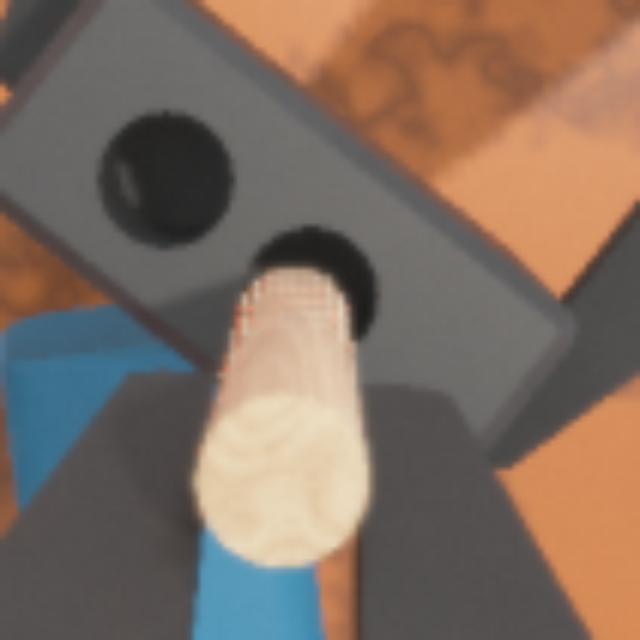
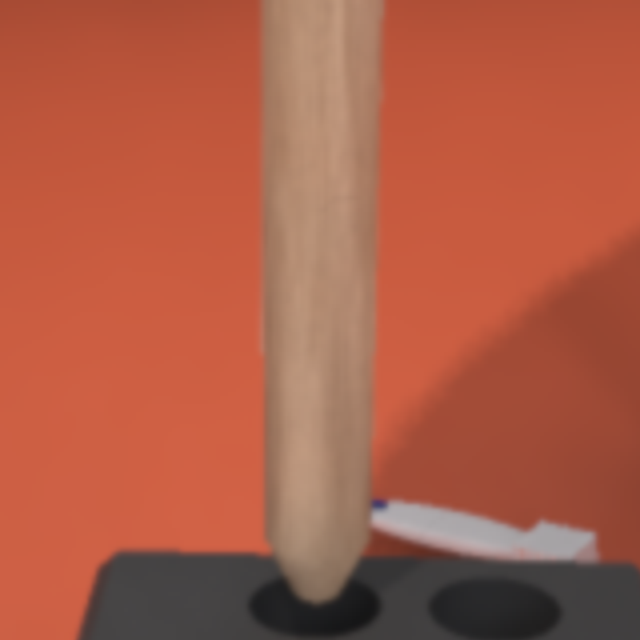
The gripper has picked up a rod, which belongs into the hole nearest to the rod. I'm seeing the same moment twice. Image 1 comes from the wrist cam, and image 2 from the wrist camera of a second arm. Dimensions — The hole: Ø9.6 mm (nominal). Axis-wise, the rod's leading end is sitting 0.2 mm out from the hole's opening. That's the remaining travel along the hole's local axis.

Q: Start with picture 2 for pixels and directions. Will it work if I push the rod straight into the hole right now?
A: Not yet. Move the rod 1.9 mm to the near side. Then slide it straight in.
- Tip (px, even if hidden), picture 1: [293, 316]
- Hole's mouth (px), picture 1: [310, 295]
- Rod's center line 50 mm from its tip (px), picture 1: [287, 409]
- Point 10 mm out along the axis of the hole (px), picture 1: [310, 309]
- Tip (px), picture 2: [316, 590]
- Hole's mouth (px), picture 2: [315, 604]
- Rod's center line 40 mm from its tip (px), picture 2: [321, 33]
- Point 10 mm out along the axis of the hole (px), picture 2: [316, 479]
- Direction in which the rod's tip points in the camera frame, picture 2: [-0.03, 0.88, 0.47]
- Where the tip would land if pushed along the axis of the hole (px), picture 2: [316, 592]
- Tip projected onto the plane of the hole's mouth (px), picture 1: [293, 316]
